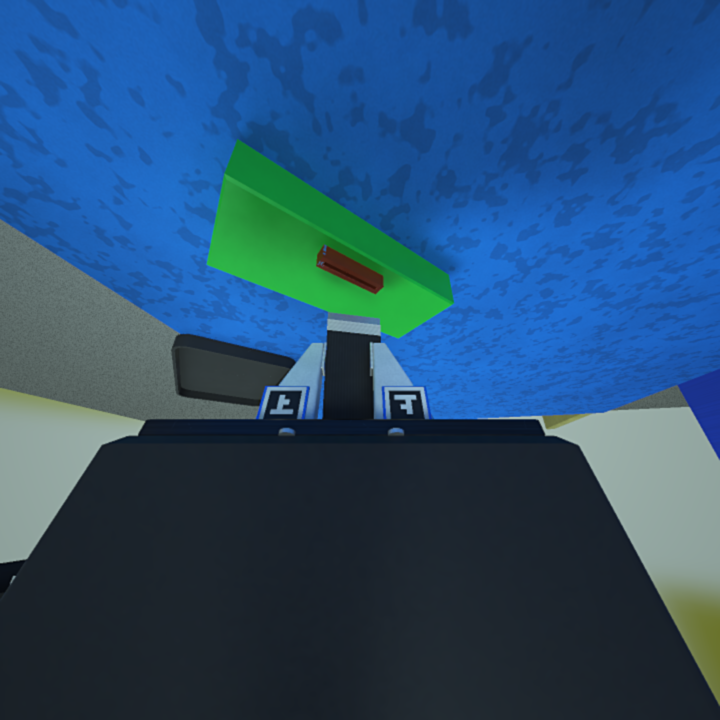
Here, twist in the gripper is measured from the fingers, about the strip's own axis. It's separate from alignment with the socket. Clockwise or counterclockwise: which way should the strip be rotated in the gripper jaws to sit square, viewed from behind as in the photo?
Counterclockwise
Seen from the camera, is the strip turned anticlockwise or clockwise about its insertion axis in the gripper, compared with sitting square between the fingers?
Clockwise
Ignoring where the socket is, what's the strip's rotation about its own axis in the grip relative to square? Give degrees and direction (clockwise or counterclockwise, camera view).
13° clockwise
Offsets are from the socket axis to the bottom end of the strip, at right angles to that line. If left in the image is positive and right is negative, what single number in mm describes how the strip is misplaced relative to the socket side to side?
-1.5 mm
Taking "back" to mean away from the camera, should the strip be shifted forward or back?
forward
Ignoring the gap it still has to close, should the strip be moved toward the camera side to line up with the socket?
Yes
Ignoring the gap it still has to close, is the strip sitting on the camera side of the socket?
No
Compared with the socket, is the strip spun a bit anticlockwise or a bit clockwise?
anticlockwise
